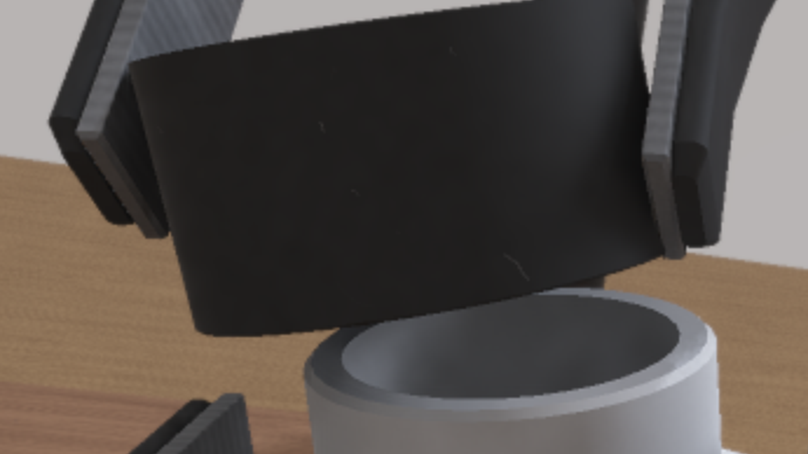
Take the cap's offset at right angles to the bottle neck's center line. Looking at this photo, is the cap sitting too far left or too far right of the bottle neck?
It's sitting too far left.
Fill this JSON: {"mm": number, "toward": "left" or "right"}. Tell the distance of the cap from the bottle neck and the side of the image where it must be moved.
{"mm": 6.1, "toward": "right"}
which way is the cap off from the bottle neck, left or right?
left
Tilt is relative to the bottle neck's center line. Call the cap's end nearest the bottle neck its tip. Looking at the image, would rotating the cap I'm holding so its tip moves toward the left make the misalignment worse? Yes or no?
No
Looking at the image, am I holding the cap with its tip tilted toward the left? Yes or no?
No
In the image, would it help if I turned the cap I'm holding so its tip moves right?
No
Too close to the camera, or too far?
Too far.
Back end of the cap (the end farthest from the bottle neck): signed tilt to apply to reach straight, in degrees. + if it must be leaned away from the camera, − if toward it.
-9.5°
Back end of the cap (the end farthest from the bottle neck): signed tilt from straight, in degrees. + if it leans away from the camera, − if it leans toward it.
9.5°
